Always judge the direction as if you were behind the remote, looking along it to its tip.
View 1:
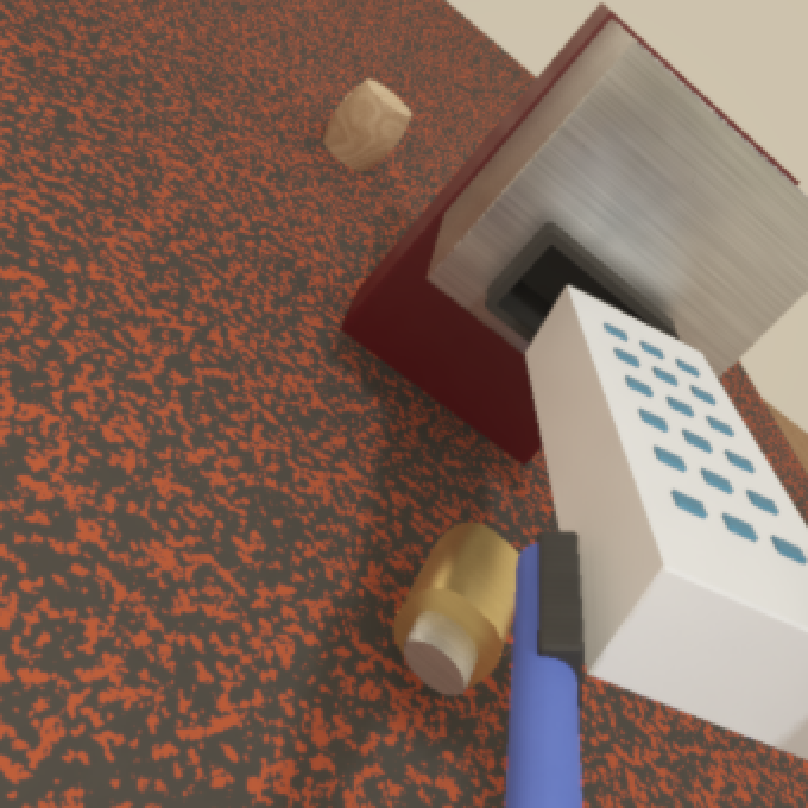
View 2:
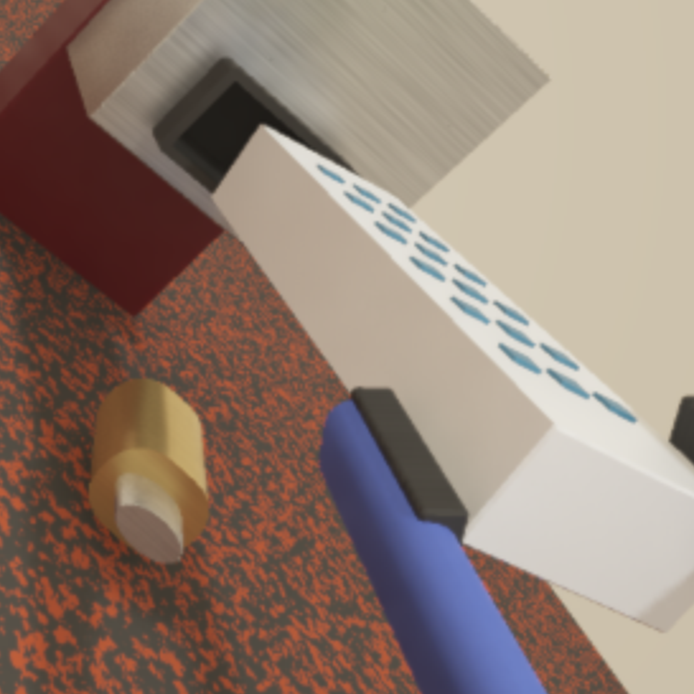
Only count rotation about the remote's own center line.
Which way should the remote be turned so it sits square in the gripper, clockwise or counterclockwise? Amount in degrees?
Counterclockwise, 28 degrees
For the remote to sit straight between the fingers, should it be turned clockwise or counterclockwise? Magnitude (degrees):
Counterclockwise, 28 degrees
